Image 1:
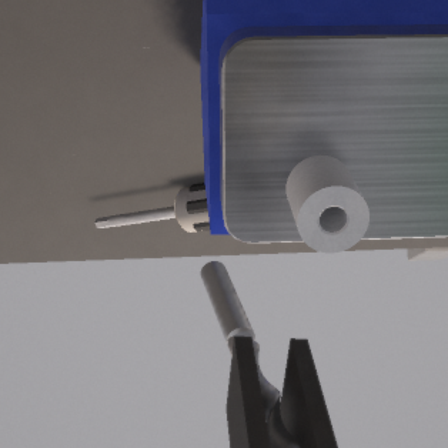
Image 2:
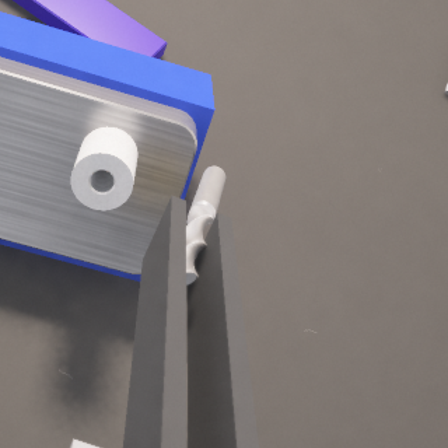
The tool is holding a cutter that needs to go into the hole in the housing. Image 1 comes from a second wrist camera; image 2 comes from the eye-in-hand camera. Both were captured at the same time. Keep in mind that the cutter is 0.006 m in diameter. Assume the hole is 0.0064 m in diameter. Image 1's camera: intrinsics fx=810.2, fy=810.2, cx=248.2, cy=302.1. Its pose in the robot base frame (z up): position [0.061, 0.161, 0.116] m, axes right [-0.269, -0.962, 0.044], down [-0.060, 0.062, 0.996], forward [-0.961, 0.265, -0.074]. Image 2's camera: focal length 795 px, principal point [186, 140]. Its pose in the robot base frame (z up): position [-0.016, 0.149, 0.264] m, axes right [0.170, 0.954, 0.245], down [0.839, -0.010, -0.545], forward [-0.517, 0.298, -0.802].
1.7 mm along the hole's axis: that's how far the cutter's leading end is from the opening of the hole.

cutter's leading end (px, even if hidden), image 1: [212, 271]
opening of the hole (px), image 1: [333, 220]
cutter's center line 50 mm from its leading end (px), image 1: [269, 410]
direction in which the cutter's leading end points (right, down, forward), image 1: [-0.24, -0.53, 0.82]
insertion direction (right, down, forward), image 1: [-0.09, -0.50, 0.86]
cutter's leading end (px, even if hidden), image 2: [214, 176]
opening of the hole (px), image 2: [102, 182]
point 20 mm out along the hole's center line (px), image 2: [93, 215]
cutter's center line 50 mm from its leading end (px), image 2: [190, 251]
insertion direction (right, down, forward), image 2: [0.00, -0.35, 0.94]
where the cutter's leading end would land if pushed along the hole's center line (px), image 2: [214, 173]
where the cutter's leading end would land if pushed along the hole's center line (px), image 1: [212, 267]
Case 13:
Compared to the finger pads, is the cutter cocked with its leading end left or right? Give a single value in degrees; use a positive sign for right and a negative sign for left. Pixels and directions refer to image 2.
9.0
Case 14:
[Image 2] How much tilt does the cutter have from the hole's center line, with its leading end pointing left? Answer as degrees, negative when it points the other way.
-8.0
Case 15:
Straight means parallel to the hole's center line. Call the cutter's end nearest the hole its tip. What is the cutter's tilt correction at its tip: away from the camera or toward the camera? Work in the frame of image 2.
The tip needs 4.6° toward the camera.
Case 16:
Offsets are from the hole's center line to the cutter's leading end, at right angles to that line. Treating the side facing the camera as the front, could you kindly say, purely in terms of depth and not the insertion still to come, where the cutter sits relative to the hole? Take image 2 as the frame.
In front of it
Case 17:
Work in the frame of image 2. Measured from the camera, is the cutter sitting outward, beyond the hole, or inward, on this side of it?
Inward
